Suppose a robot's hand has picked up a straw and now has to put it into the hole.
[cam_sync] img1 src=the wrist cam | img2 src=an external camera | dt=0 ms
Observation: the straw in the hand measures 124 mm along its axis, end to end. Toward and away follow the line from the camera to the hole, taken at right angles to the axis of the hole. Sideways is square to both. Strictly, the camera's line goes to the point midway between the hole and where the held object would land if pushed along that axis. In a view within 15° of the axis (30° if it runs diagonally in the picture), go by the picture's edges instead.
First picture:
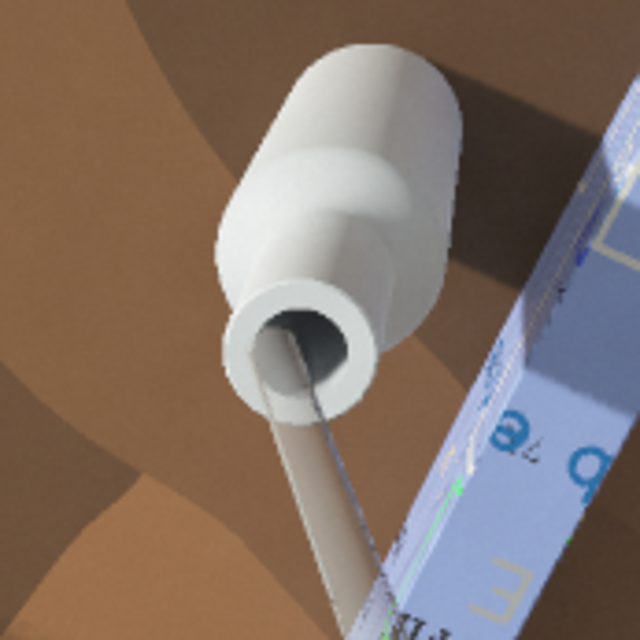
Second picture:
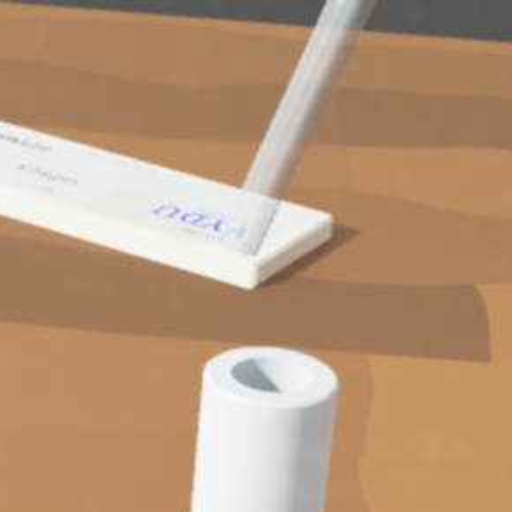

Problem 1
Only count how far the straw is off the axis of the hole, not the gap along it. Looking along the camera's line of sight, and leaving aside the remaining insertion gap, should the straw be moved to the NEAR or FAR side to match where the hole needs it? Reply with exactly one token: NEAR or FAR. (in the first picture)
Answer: FAR

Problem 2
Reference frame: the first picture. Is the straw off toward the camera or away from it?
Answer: toward

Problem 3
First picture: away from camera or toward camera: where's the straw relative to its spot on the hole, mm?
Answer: toward camera, 5.7 mm

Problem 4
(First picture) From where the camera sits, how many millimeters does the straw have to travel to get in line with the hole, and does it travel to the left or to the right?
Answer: 3.2 mm, to the right

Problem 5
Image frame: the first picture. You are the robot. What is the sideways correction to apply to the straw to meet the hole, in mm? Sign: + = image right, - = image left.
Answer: +3.2 mm

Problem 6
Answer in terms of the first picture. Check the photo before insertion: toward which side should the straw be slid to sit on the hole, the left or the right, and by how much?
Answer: The right, 3.2 mm

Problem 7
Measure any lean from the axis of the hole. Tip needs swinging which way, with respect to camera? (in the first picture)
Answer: Away from the camera.

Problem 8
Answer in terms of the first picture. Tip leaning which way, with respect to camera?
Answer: Toward the camera.

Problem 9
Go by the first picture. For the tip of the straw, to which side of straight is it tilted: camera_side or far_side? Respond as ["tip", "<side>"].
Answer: ["tip", "camera_side"]

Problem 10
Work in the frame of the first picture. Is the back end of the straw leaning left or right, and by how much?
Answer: Right, 19°
